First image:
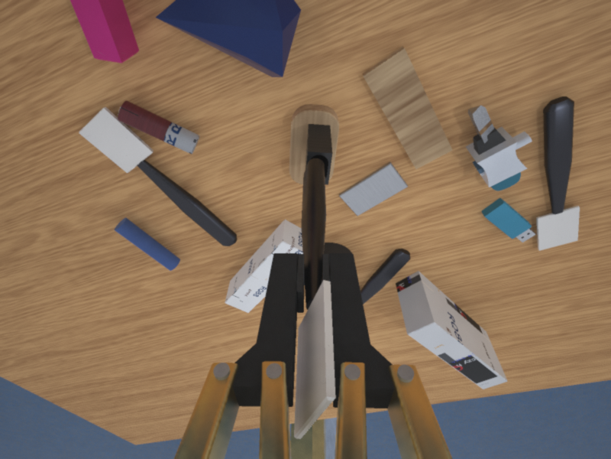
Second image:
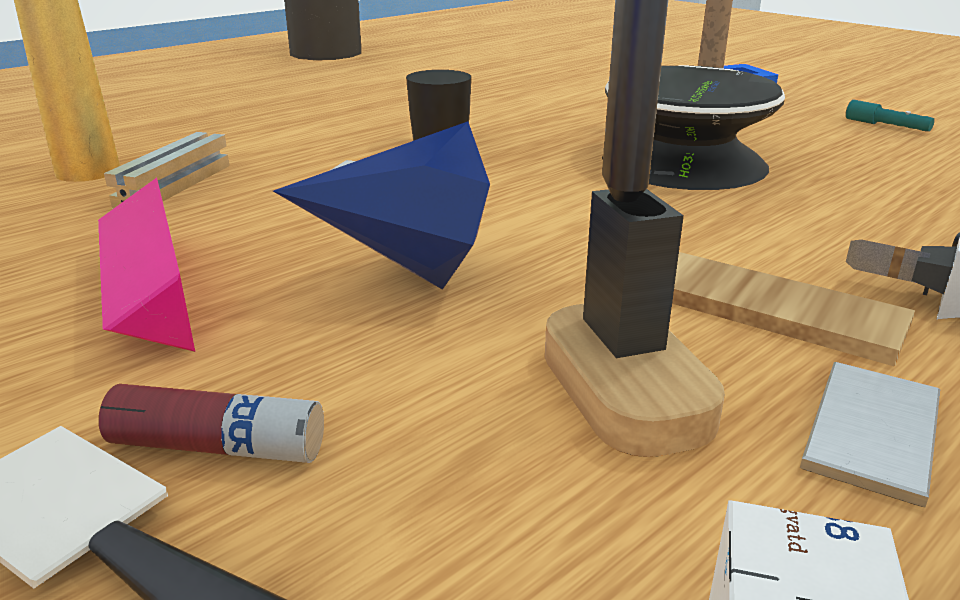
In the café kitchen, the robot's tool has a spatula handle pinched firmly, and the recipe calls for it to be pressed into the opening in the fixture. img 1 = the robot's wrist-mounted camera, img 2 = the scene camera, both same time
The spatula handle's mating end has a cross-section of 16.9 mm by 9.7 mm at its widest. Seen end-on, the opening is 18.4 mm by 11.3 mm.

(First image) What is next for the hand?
Twist the spatula handle 13 deg anticlockwise, as seen from its back end. Move the spatula handle 2.7 mm to the right and 2.0 mm away from the viewer. Then guide it straight in.
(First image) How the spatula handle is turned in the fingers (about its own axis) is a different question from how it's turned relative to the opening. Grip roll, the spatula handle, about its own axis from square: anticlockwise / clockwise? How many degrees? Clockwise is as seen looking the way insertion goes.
Clockwise, 18 deg
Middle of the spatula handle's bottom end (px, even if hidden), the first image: [313, 167]
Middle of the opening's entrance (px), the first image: [318, 168]
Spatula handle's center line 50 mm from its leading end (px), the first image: [313, 222]
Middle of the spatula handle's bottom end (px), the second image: [623, 194]
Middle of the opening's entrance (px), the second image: [636, 202]
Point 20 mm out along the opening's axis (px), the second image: [644, 123]
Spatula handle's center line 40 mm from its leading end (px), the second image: [638, 26]
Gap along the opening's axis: 1.8 mm
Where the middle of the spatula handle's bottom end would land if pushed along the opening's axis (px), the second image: [622, 201]
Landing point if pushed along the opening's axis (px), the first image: [313, 165]
